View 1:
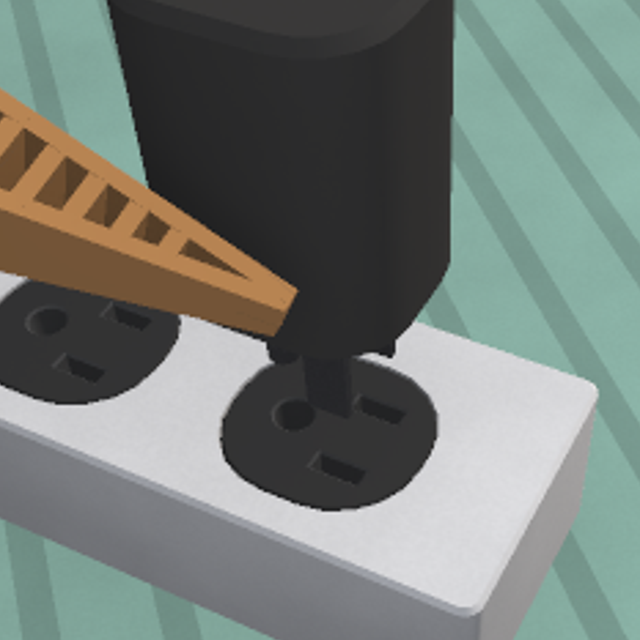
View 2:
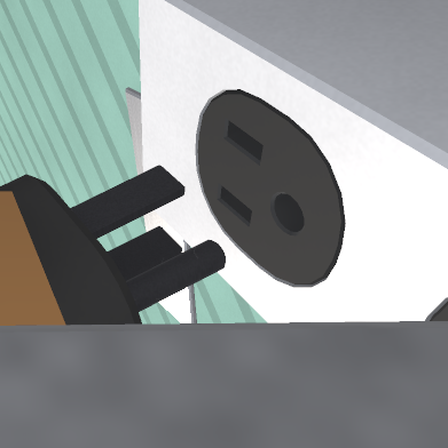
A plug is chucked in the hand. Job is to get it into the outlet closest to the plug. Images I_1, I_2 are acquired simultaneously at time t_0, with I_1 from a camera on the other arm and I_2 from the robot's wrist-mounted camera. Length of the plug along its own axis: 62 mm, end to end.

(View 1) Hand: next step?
It's lined up and straight, so guide it straight in.
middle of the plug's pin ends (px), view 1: x=320, y=368
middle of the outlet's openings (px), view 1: x=328, y=426
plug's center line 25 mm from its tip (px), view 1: x=307, y=230
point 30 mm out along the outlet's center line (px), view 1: x=314, y=275
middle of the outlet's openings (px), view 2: x=259, y=192
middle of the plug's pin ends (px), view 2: x=192, y=229
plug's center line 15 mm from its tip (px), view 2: x=105, y=273
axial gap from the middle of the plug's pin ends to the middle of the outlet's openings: 12.2 mm
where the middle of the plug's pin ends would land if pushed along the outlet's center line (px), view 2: x=261, y=194
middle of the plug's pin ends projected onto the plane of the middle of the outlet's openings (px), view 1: x=326, y=424
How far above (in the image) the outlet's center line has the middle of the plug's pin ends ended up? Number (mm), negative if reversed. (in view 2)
-0.5
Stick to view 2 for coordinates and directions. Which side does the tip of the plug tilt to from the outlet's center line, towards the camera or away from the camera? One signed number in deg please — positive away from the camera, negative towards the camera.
0
